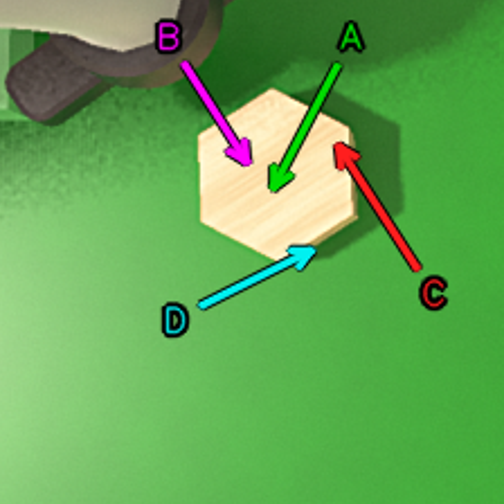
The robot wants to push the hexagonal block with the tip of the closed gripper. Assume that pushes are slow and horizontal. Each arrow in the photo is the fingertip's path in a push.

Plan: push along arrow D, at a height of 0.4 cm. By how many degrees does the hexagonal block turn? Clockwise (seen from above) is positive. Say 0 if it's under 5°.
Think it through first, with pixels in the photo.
The push goes from (201, 305) to (311, 250).
In the photo, it goes mostly right.
The center of mass is at (279, 177).
The push's line passes below the center of mass.
Pushing right, below the center of mass, turns it counterclockwise.
Answer: -31
